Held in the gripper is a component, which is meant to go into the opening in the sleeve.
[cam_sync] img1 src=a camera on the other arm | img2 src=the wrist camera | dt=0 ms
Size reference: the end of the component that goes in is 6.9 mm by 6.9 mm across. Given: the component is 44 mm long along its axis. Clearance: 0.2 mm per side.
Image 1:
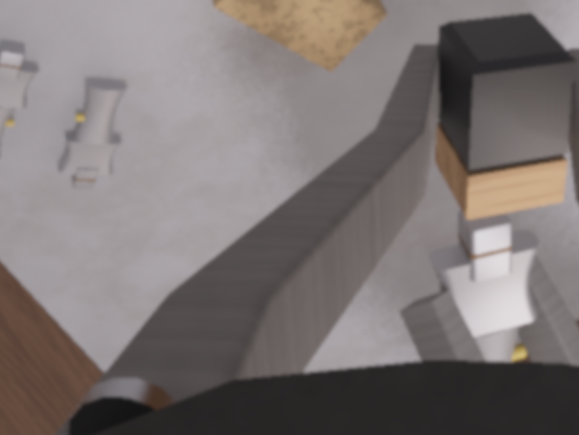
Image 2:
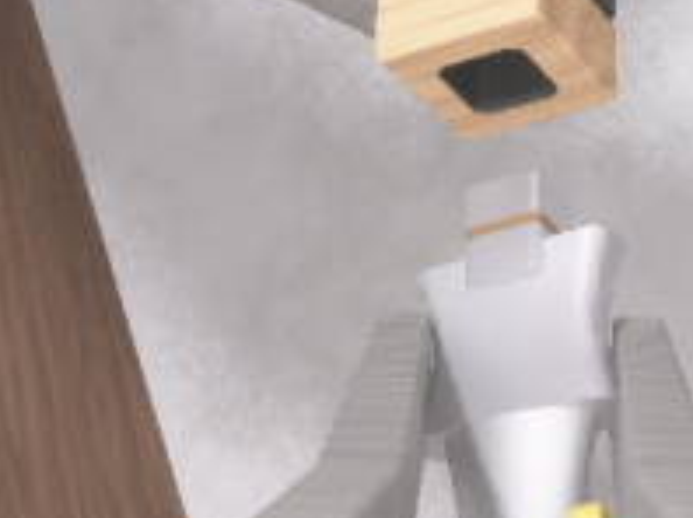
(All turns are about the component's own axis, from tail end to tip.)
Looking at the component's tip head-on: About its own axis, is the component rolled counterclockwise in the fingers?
no
